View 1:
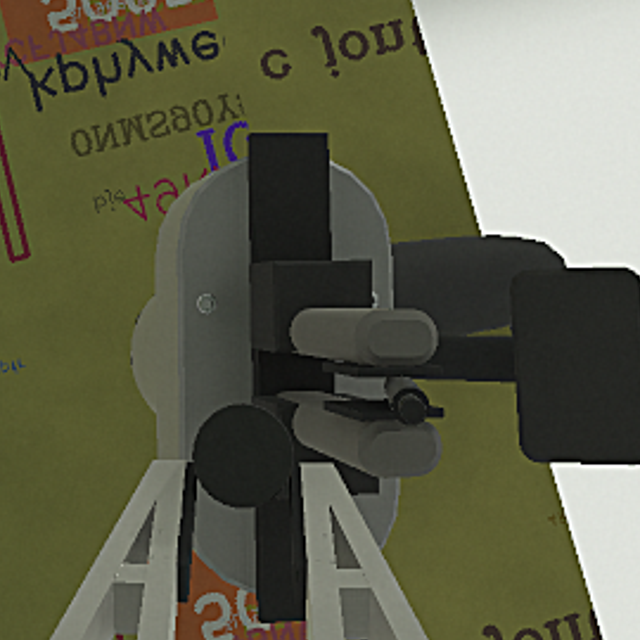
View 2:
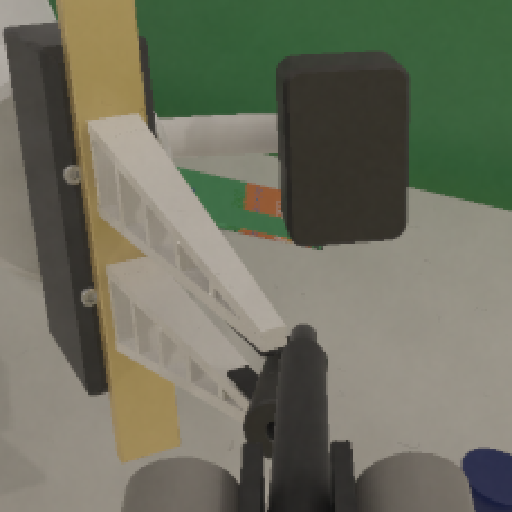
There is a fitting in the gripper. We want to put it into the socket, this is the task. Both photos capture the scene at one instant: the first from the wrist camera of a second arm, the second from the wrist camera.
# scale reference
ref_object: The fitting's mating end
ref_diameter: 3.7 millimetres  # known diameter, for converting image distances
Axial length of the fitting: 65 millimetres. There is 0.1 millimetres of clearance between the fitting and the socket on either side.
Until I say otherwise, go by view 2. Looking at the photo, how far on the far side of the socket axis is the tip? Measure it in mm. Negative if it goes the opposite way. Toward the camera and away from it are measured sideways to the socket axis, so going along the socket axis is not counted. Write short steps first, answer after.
Tip at (303, 335), socket at (277, 431)
Gap along the axis ≈ 15.5 mm
Pushed straight in, it lands at (316, 290)
Its miss has a component of 146.3 px nearer to the camera
Scale that way ≈ 5.52 px/mm
Offset = 146.3 / 5.52 = 26.5 mm
So: -26.5

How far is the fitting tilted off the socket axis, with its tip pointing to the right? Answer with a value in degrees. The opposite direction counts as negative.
-5

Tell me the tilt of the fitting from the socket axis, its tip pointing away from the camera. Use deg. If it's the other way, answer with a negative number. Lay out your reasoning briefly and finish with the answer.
If it were straight, the fitting would be seen about 28° from end-on
It's seen about 21° from end-on
Its back end leans 28 - 21 = 7° nearer to the camera, so its tip points further from the camera
So: 7
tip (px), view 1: (413, 410)
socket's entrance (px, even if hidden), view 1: (243, 458)
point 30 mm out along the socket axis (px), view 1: (243, 460)
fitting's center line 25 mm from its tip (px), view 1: (406, 399)
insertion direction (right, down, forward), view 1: [-0.03, -0.27, -0.96]
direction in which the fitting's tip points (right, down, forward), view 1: [-0.13, -0.14, -0.98]
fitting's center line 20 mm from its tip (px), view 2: (302, 395)
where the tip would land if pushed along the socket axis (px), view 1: (429, 404)
